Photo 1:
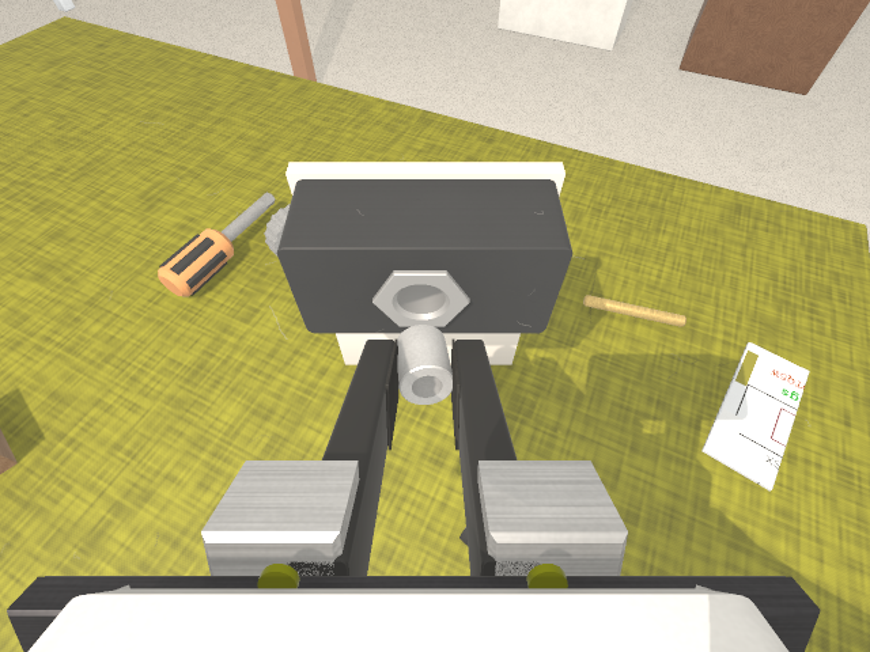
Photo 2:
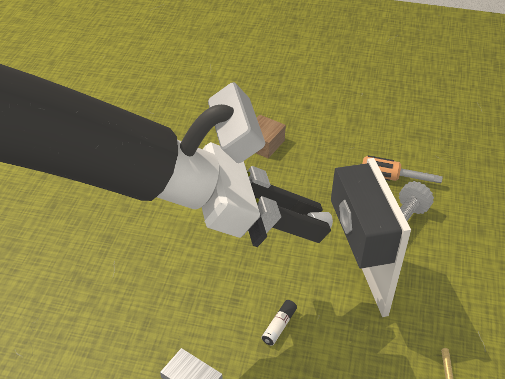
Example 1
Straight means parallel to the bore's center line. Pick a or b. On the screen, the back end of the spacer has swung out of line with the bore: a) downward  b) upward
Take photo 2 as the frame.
b

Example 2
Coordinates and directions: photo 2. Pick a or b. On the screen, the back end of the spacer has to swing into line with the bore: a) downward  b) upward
a

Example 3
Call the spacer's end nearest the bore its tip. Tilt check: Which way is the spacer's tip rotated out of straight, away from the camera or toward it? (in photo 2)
The tip is rotated 17.3° away from the camera.

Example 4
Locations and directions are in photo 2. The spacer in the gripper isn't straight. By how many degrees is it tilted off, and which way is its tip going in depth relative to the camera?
17.3°, tip away from the camera

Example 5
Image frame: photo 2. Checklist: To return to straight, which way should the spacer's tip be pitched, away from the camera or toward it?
The tip should be pitched 17.3° toward the camera.
